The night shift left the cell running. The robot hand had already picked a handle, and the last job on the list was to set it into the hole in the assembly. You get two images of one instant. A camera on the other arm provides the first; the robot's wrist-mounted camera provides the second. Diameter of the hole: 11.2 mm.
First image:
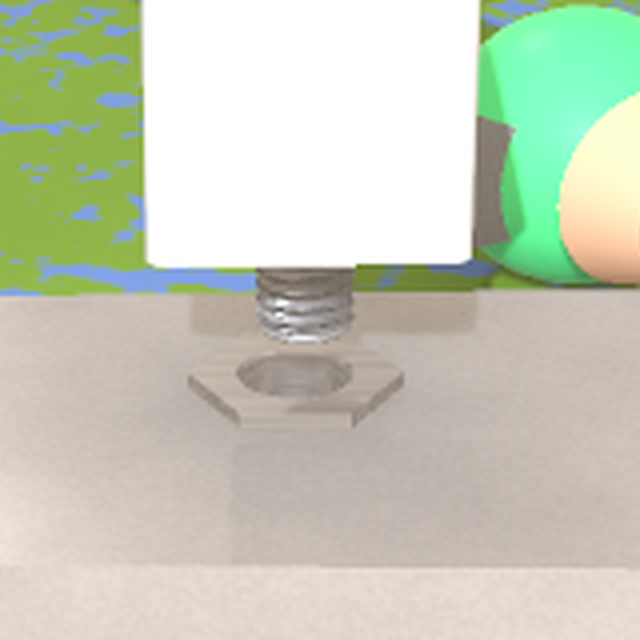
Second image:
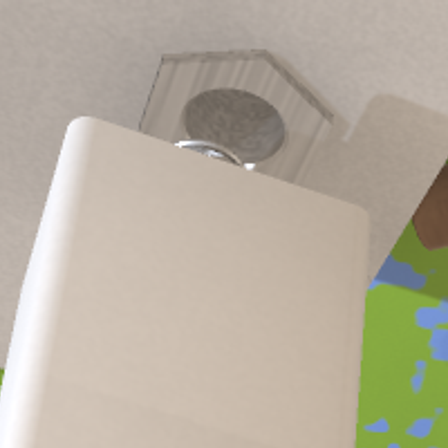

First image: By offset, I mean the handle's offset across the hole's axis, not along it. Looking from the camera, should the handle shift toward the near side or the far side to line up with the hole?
Far side
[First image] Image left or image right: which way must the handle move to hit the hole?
Image left
